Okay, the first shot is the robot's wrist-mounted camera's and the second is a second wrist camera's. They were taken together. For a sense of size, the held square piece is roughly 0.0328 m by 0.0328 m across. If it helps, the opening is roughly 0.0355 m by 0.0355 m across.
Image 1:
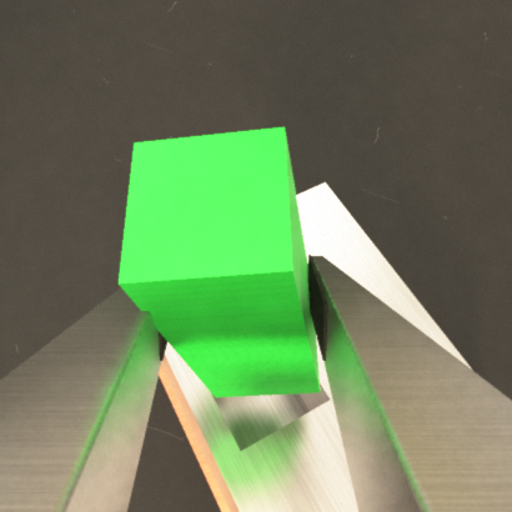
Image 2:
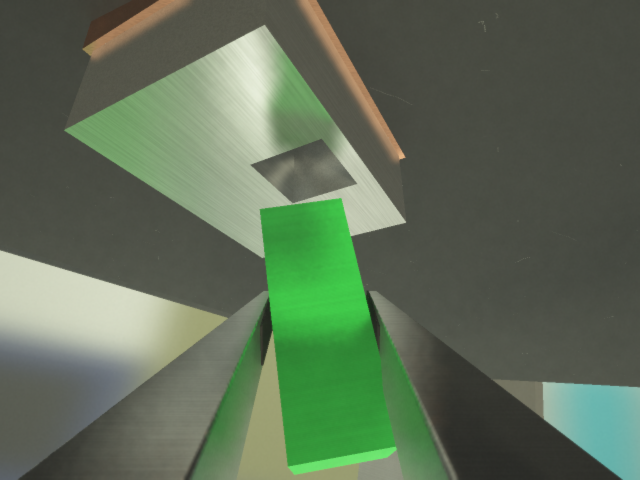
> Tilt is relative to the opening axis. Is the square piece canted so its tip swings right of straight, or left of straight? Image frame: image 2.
Left
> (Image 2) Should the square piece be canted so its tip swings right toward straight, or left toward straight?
Right
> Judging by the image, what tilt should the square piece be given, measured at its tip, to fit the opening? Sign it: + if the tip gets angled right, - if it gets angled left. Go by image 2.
9°
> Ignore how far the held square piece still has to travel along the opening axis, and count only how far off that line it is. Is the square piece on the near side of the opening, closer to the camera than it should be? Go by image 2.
No
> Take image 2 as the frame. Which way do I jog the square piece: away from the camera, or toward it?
toward
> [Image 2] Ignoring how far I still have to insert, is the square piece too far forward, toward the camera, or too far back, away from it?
It's too far back.
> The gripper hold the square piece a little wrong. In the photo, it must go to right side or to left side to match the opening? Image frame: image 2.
Right side
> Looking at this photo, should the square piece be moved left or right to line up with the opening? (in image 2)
It should be moved right.
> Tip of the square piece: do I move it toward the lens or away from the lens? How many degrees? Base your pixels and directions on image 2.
Toward the lens, 5°
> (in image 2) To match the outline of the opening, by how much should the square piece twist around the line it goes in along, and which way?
Anticlockwise, 28°.
